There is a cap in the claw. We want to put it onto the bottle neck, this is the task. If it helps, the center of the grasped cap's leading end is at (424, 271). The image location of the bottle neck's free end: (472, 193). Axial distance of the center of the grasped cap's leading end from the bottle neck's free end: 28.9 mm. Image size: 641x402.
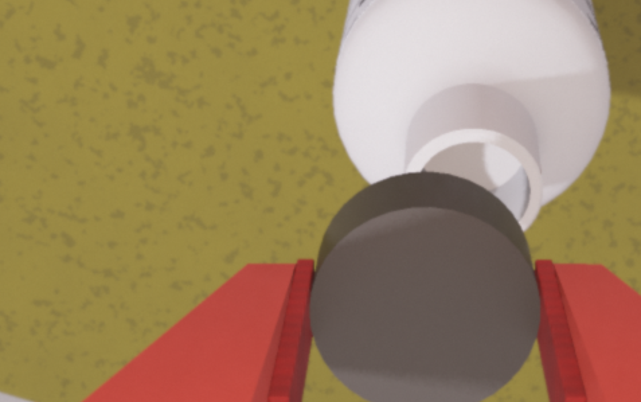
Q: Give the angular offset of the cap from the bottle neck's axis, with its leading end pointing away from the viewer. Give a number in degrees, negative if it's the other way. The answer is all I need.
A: +9
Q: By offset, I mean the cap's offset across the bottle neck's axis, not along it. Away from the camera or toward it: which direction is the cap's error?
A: Toward the camera.
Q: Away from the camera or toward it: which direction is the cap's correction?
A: Away from the camera.
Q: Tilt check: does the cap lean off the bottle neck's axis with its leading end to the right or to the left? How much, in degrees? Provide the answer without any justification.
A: Left, 2 degrees
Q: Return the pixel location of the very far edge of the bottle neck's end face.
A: (471, 252)
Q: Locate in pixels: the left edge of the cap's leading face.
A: (317, 271)
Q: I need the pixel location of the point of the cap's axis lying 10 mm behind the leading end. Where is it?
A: (424, 309)
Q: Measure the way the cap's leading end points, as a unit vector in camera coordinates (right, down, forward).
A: [0.00, -0.40, 0.92]
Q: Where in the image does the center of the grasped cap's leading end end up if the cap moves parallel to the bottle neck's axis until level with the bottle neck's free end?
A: (429, 154)
